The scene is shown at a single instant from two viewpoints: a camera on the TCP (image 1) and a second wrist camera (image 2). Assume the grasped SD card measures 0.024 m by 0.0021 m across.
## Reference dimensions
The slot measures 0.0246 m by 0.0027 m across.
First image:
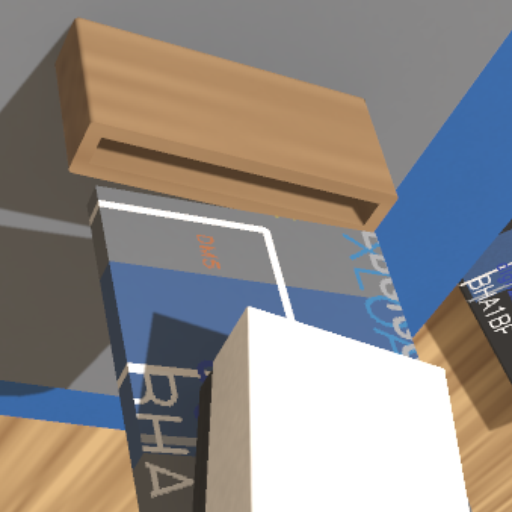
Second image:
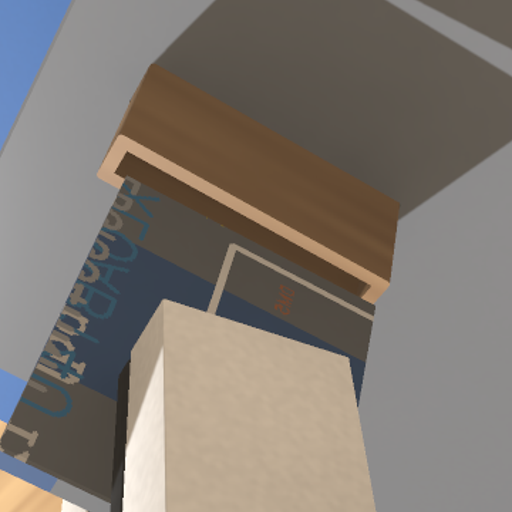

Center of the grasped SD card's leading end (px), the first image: [237, 218]
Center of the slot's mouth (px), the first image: [241, 184]
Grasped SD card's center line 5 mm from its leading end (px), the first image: [250, 265]
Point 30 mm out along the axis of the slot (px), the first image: [319, 506]
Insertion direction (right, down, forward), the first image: [-0.19, -0.79, 0.58]
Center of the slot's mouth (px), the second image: [244, 230]
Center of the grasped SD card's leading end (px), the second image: [248, 248]
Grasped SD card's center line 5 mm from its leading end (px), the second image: [237, 284]
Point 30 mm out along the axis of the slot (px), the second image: [172, 485]
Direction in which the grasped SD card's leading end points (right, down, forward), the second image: [0.21, -0.66, 0.72]
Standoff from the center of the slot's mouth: 3 mm
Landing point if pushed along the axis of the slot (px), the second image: [254, 227]
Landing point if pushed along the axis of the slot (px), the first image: [231, 190]

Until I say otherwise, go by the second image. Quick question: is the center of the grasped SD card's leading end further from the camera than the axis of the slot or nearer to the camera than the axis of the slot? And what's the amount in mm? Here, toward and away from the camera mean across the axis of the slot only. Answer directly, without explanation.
1 mm nearer

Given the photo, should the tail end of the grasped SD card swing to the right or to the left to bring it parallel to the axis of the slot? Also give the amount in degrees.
1 degree right

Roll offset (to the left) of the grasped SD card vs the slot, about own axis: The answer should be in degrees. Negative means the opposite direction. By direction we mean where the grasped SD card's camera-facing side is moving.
+2

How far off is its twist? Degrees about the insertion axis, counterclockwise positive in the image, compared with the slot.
+2
